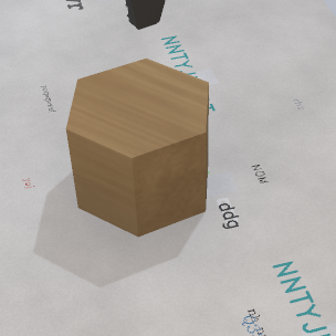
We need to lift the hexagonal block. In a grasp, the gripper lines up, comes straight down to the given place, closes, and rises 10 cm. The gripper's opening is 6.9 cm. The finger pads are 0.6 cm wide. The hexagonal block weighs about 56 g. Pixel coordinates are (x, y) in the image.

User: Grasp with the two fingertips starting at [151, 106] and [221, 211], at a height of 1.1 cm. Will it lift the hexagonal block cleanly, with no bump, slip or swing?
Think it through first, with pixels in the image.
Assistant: Way in: clear.
The fingers overlap it by 3.0 cm from their tips.
Width at the pads: 5.0 cm
Once gripped, the pads press on it about 10° from head-on.
Weight: about 56 g
Center of mass: [142, 146], 1.7 cm horizontally from the middle of where it's gripped
The pads can hold that.
Answer: Yes.
